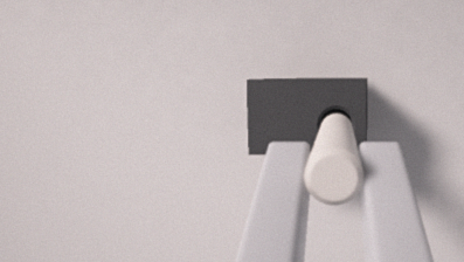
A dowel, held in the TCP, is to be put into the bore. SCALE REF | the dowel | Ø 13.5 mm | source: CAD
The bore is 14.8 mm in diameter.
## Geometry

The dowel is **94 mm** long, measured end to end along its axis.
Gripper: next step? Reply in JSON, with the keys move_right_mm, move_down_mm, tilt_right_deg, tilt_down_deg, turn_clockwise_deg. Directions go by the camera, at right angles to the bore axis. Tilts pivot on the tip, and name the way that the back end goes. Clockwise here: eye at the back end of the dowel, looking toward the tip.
{"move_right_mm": -0.1, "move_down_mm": -0.2, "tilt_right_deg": 1, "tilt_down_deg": 0, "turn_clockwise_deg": 0}
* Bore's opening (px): (336, 124)
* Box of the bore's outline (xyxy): [320, 108, 352, 140]
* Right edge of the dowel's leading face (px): (348, 129)
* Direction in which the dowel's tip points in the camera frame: [0.01, -0.17, 0.99]

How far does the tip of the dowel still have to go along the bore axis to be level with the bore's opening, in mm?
Can't tell exactly from nearly end-on: probably 0 to 22 mm. A side view would settle it.
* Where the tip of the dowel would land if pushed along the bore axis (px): (336, 125)
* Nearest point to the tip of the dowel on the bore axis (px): (336, 128)
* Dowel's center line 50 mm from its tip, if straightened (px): (337, 147)
